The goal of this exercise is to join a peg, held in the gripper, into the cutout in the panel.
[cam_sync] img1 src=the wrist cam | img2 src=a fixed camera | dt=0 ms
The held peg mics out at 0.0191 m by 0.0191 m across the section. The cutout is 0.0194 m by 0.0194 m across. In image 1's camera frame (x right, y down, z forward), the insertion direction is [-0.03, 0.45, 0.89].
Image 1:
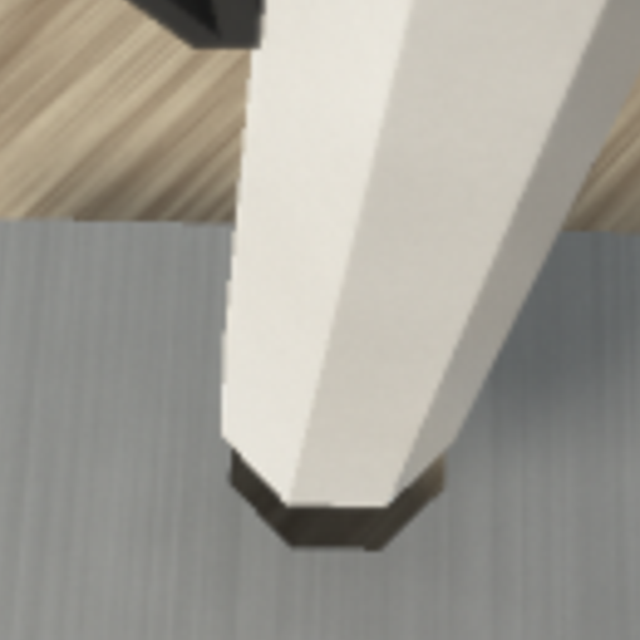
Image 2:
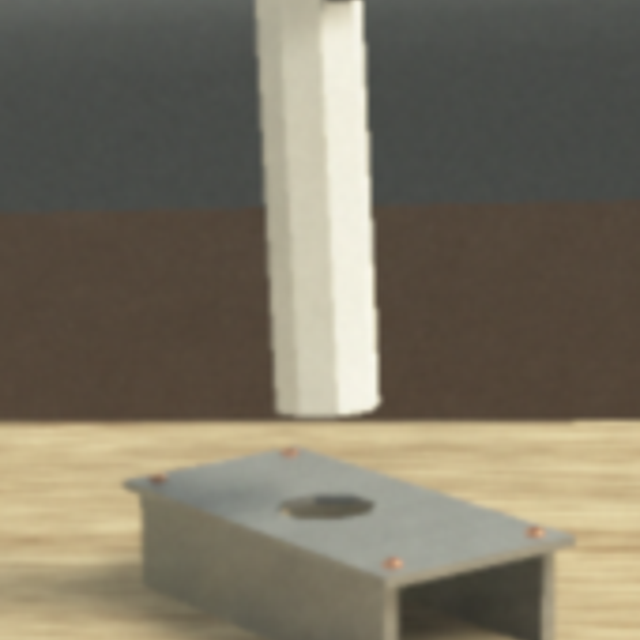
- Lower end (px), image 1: (339, 388)
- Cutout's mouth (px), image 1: (339, 441)
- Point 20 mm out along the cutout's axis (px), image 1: (337, 379)
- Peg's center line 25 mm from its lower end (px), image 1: (363, 301)
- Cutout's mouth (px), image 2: (325, 507)
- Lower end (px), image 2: (327, 407)
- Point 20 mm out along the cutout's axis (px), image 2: (324, 411)
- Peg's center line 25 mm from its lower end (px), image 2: (321, 283)
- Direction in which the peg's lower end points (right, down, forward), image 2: [0.08, 0.97, 0.24]
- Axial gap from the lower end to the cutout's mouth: 20.6 mm
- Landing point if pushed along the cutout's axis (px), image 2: (329, 506)
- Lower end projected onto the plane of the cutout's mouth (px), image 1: (340, 451)
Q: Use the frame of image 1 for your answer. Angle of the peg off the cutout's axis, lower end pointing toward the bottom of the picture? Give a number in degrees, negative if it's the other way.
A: -1
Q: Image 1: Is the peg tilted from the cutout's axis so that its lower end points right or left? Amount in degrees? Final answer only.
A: 4 deg left
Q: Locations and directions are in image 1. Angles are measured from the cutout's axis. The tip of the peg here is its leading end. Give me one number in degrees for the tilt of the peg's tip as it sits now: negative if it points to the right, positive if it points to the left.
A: +4°
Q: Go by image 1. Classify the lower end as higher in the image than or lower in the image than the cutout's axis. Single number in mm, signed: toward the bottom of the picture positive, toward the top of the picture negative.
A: 0.9
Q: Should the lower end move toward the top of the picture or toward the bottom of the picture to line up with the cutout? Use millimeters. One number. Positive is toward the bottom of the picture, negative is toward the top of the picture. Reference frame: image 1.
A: -0.9
